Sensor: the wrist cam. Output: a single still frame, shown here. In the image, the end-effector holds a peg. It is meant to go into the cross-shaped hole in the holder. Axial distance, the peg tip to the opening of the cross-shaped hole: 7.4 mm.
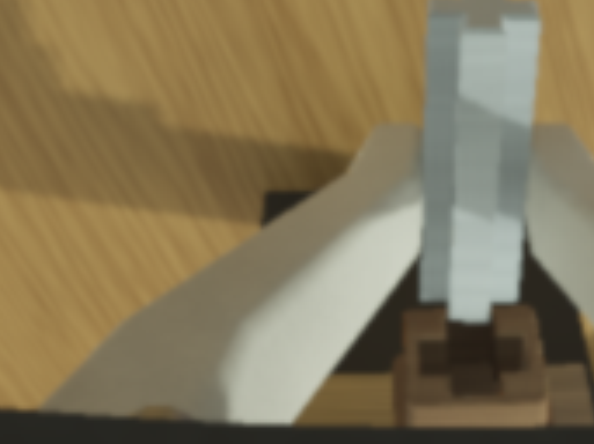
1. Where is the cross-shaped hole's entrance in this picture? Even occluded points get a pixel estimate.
(473, 353)

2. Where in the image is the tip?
(468, 291)

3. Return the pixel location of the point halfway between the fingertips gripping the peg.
(472, 164)

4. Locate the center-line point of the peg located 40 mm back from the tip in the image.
(481, 40)

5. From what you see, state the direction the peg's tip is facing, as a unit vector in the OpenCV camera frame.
[-0.03, 0.87, 0.50]

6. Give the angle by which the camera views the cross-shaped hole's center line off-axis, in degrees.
43°

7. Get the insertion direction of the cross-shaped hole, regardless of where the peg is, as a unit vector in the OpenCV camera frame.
[0.00, 0.84, 0.55]

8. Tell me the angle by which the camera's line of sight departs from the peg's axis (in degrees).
50°

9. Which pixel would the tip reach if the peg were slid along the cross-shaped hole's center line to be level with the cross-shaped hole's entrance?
(467, 327)

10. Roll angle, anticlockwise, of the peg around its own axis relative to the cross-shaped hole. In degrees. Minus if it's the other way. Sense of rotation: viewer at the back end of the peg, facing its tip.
-3

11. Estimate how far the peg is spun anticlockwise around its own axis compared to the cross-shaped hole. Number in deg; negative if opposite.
-3

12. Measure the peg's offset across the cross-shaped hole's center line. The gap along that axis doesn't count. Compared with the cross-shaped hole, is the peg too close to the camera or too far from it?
Too far

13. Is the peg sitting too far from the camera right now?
Yes

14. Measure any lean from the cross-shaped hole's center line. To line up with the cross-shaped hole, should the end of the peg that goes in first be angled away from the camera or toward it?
away

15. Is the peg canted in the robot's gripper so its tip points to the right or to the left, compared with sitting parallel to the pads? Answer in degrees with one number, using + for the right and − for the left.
-2

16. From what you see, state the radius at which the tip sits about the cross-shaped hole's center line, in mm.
5 mm
